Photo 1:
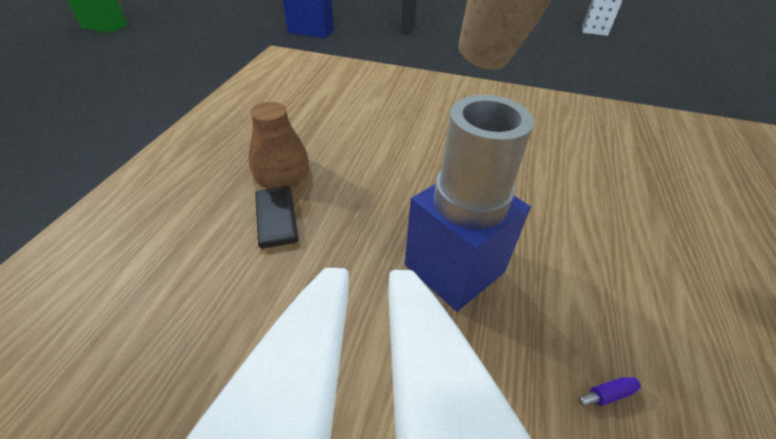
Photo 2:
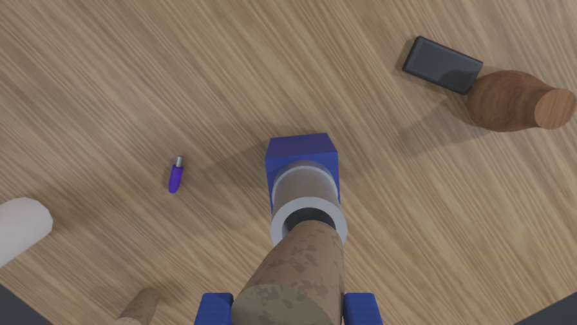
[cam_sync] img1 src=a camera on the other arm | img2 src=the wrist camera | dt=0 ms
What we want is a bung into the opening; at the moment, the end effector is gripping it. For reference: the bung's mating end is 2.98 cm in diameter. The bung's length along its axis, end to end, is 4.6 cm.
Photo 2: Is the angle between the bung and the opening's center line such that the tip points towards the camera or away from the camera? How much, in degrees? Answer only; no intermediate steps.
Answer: Away, 3°
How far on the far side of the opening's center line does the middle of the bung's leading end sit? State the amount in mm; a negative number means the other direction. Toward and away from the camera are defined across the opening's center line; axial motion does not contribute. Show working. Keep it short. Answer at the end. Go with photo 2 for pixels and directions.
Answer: Photo 2: tip at [315, 245], opening at [308, 232]
Photo 1: tip at [484, 51], opening at [491, 115]
Let g be the gap along the axis, d the offset away from photo 2's camera, and s the offset to the right in photo 2
s ≈ 2.2 mm
In photo 2 it looks 5.7 mm out along the axis: 0.52 g + 0.86 d - 0.01 s = 5.7
In photo 1 it looks 25.7 mm out along the axis: 0.87 g + 0.43 d + 0.25 s = 25.7
Solving: g = 36.5 mm, d = -15.4 mm
Final answer: -15.4
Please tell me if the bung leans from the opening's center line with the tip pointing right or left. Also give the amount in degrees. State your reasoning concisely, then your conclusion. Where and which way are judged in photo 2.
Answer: Tip at [315, 245]
30 mm back along its center line: [296, 294]
If it were straight, that would be at [322, 299]
The difference has a component of 25.6 px left
At about 3.1 px/mm, that's 25.6 / 3.1 = 8.3 mm
Its tail end leans asin(8.3 / 30) = 16° that way, so its tip points right
Final answer: Right, 16°
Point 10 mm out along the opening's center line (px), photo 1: [496, 97]
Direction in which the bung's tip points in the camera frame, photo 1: [-0.17, 0.49, 0.86]
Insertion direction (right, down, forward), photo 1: [-0.03, 0.69, 0.72]
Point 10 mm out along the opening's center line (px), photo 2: [309, 242]
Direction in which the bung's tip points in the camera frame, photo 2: [0.29, -0.27, 0.92]
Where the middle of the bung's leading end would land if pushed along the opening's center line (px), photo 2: [309, 206]
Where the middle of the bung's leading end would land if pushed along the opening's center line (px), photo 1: [469, 124]
